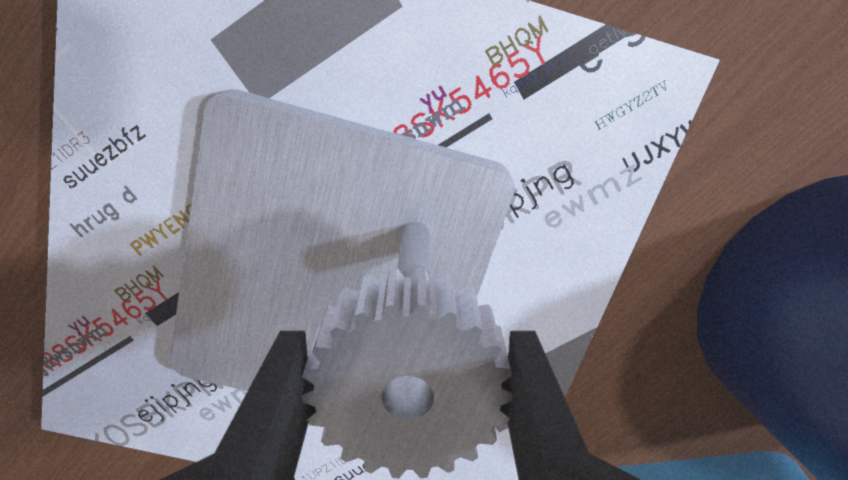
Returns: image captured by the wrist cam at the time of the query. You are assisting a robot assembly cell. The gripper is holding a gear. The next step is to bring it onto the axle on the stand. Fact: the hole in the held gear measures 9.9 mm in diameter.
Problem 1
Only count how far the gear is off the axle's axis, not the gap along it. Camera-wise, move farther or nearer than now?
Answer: Farther
